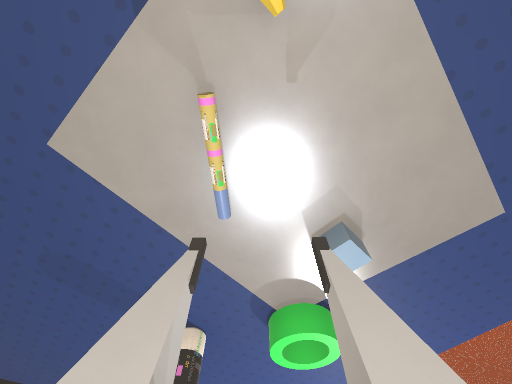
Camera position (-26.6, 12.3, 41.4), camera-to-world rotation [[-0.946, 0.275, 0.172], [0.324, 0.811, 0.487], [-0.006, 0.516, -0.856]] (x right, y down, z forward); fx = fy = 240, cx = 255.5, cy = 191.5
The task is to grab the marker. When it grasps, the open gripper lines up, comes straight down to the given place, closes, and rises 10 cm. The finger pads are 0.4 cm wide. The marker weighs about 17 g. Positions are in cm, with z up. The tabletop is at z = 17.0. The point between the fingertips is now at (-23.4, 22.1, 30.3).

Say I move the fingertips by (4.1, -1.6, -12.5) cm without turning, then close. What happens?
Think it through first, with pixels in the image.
Open fingertips: (186, 158) and (247, 157)
Their height above the table: 0.8 cm
Way in: clear.
The fingers overlap it by 0.8 cm from their tips.
Width at the pads: 1.5 cm
Once gripped, the pads press on it about 5° from head-on.
Weight: about 17 g
Center of mass: (216, 163), 0.6 cm horizontally from the middle of where it's gripped
The pads can hold that.
Answer: It's held firmly, and lifts cleanly.

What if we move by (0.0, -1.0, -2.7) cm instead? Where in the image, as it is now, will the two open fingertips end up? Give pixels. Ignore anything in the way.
(207, 204) and (301, 204)

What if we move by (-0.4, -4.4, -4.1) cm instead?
(194, 151) and (291, 150)

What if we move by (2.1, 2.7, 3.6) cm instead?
(181, 329) and (297, 329)

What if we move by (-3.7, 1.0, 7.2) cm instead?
(275, 374) and (458, 374)
